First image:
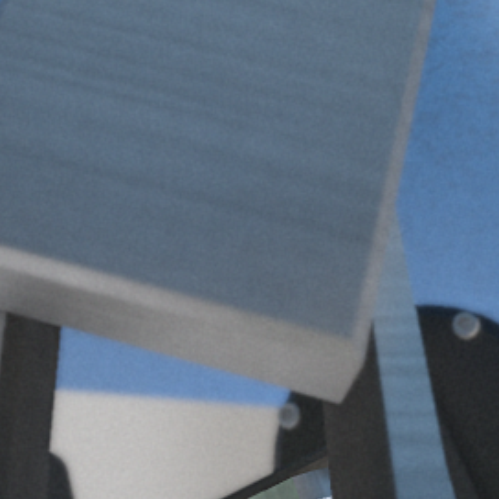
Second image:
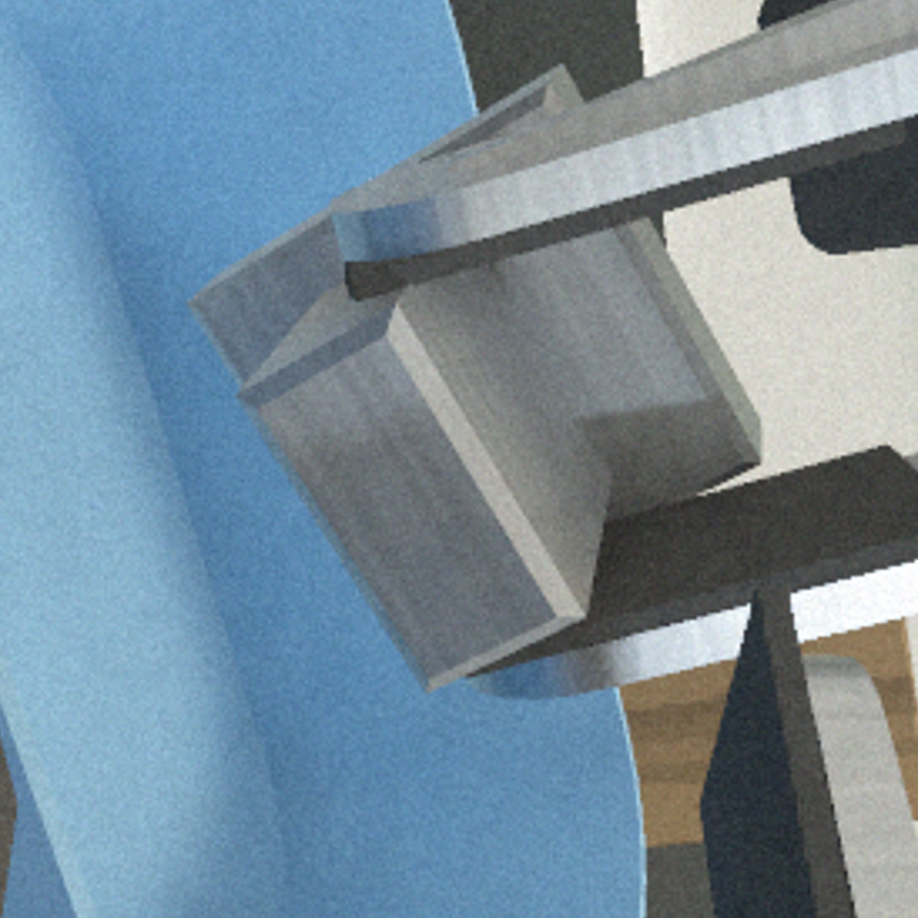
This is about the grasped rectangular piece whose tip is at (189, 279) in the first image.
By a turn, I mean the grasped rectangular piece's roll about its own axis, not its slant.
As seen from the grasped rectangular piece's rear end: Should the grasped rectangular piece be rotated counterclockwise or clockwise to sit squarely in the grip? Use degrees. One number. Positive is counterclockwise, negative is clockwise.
16
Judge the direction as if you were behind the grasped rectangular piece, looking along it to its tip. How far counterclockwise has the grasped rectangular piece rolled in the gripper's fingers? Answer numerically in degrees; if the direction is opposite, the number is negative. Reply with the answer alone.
-16
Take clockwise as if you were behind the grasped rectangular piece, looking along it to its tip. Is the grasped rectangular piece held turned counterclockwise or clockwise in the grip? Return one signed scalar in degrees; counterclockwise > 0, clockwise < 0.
-16
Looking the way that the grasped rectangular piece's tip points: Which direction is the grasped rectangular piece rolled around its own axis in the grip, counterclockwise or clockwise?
Clockwise
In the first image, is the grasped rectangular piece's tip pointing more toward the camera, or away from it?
Away
